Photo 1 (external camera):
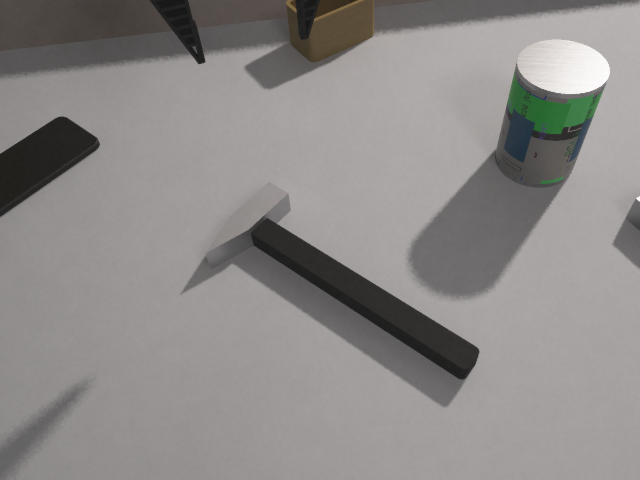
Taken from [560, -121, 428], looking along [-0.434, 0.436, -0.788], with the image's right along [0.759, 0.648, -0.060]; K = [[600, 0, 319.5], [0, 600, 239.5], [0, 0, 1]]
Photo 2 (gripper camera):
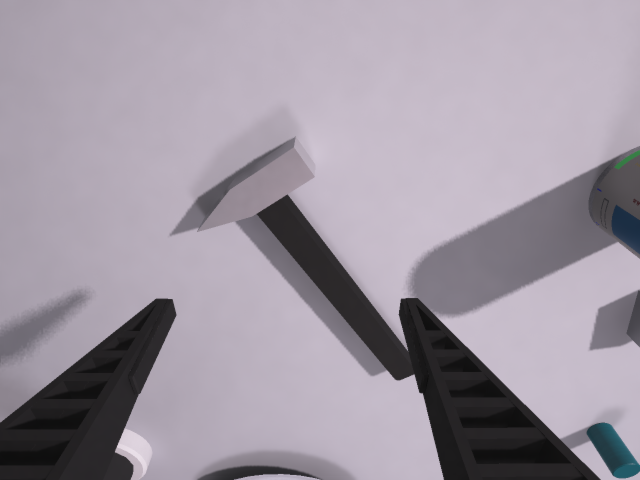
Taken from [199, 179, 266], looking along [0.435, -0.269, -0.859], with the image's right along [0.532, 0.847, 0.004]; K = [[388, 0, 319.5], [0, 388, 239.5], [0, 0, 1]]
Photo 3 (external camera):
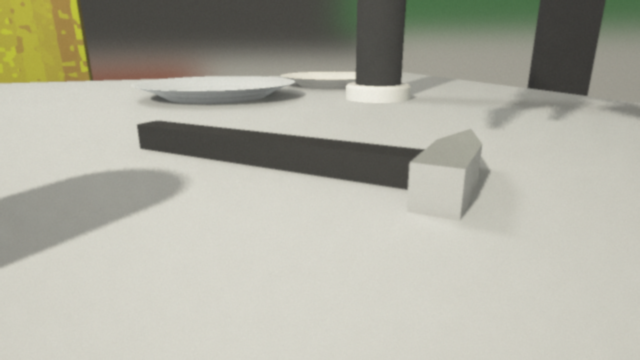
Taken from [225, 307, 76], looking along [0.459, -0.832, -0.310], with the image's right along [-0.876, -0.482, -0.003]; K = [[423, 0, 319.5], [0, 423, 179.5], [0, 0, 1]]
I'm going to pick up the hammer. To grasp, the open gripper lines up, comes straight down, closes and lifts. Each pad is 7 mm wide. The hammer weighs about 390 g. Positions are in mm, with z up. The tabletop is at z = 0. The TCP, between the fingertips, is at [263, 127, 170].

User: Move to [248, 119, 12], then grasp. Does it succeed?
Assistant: No
